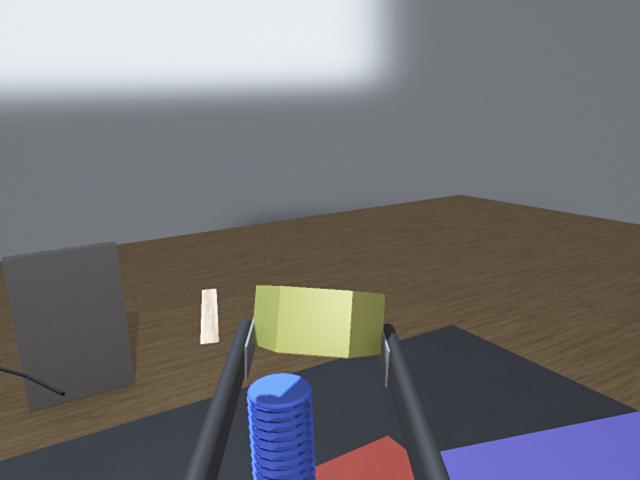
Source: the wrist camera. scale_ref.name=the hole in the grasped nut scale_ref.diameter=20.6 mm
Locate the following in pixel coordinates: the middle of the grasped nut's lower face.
[315, 349]
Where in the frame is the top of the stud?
[279, 388]
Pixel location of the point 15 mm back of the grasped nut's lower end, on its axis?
[319, 296]
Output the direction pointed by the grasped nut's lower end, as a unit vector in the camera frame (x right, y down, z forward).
[-0.07, 0.99, -0.11]
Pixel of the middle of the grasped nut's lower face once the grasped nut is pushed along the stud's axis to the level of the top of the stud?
[317, 399]
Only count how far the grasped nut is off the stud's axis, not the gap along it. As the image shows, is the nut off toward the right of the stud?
Yes
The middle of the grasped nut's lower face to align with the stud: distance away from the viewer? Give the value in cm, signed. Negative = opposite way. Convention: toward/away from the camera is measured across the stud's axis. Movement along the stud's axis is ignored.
0.8
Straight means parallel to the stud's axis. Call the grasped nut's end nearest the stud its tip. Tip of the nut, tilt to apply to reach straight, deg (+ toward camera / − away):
-20°
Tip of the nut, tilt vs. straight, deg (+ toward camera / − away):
20°
